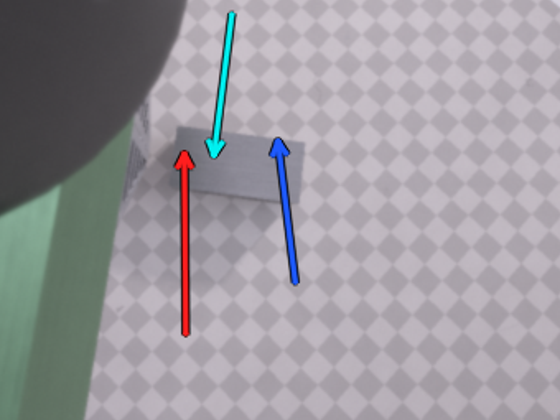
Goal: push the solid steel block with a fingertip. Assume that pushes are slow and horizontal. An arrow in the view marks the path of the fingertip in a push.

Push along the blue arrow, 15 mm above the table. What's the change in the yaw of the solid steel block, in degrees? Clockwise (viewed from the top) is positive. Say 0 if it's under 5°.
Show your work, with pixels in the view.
The push goes from (295, 282) to (277, 141).
In the view, it goes mostly up.
The center of mass is at (235, 166).
The push's line passes right of the center of mass.
Pushing up, right of the center of mass, turns it counterclockwise.
Answer: -54
